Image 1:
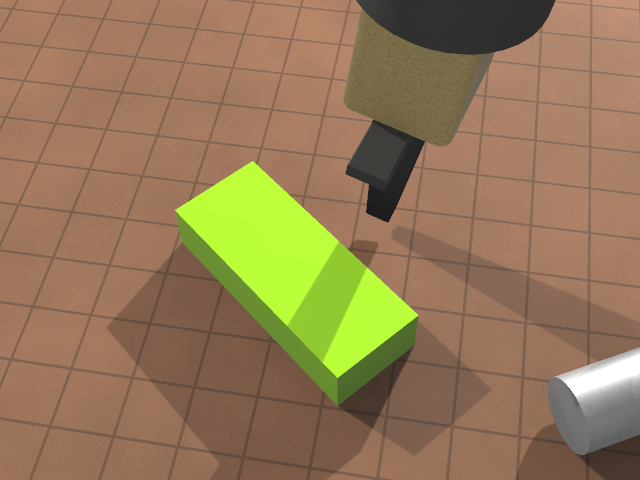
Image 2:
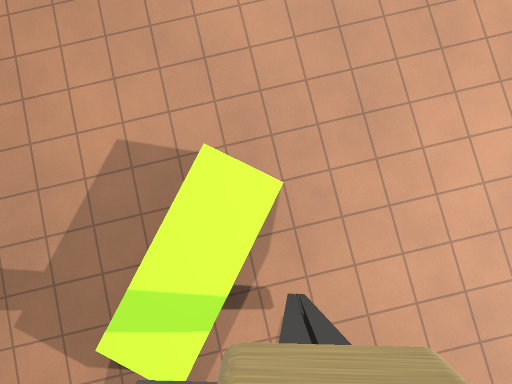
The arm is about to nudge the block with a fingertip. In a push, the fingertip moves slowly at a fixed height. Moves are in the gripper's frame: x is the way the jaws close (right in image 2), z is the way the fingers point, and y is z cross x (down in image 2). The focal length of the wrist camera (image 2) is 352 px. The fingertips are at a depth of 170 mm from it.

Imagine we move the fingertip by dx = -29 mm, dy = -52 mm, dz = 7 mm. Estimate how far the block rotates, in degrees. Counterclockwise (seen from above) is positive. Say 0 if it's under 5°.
21

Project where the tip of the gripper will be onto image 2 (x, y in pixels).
(238, 193)

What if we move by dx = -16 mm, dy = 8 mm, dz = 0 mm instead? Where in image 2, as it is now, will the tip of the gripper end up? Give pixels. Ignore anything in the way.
(263, 319)

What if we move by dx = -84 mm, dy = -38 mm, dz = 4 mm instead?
(126, 220)
